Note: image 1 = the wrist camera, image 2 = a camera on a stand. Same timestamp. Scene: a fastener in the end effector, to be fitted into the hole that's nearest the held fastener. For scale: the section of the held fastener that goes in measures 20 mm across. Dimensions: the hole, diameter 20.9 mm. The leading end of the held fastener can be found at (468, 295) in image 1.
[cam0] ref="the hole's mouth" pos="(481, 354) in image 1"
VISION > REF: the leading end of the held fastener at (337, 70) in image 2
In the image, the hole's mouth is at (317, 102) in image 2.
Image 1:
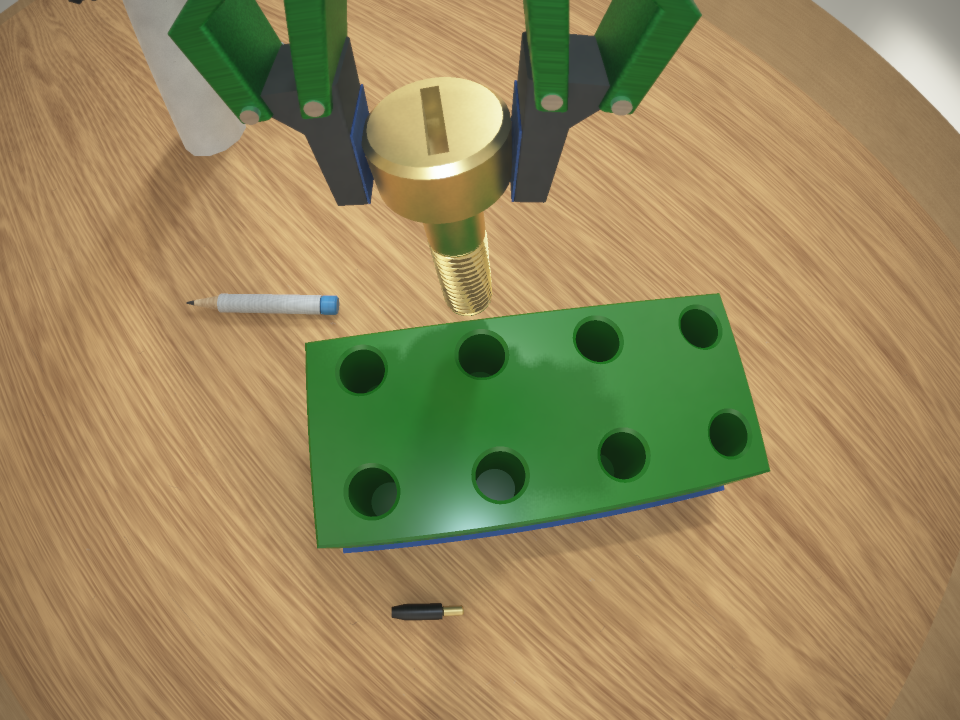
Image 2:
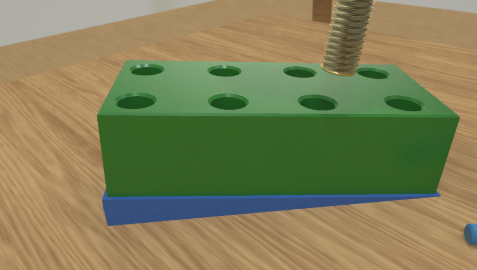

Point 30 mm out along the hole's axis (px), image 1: (483, 325)
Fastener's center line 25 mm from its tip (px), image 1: (462, 263)
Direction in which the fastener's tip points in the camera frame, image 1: [0.08, 0.33, 0.94]
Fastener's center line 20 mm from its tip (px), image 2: (347, 33)
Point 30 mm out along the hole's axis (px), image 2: (324, 53)
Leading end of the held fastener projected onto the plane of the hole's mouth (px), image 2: (330, 113)
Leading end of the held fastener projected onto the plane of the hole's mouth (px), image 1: (468, 322)
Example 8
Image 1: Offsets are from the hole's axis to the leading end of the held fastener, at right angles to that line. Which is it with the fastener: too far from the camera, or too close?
Too far from the camera, 15 mm.
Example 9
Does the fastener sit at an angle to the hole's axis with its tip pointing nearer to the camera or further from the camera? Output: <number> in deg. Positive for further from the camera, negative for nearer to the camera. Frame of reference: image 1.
0
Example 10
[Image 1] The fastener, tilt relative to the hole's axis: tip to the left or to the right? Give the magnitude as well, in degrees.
5 degrees right
